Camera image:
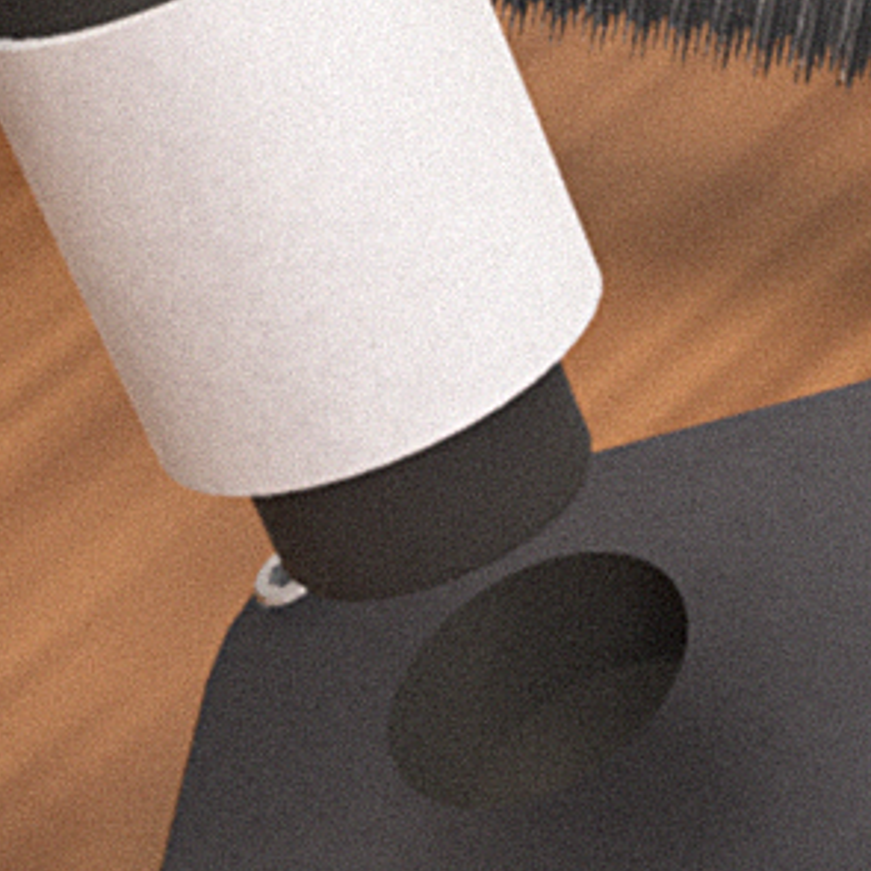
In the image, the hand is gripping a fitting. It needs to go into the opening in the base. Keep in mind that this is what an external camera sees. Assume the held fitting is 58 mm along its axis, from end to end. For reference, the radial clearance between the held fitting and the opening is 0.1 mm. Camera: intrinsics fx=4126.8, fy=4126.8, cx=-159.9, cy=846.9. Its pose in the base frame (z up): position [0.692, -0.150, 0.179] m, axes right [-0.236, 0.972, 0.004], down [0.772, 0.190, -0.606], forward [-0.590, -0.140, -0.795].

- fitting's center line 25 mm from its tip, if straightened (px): (189, 157)
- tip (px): (440, 512)
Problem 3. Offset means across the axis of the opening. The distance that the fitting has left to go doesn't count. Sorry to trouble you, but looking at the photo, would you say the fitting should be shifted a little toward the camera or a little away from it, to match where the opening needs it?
toward
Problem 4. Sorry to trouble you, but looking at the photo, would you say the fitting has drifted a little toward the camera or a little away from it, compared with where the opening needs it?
away
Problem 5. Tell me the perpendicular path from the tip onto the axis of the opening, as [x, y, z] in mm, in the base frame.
[3.8, 1.1, 0.7]
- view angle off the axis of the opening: 51°
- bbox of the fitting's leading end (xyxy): [294, 425, 589, 601]
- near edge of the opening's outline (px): (597, 766)
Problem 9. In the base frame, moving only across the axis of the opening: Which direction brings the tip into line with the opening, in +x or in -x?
+x
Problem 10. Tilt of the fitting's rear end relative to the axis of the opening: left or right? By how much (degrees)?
right, 10°
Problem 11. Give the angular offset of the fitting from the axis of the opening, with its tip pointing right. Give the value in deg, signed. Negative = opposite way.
-10
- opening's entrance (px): (535, 678)
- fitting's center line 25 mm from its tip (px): (247, 70)
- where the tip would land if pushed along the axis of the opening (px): (522, 627)
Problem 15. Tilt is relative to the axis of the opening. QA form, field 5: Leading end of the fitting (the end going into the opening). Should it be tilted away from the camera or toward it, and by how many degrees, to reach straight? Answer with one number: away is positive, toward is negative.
12°
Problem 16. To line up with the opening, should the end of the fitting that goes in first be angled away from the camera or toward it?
away
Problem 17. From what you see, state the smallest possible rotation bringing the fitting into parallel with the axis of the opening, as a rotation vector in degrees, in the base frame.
[3, 13, 9]
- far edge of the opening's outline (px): (476, 594)
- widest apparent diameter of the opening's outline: 334 px
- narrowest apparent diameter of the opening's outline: 209 px
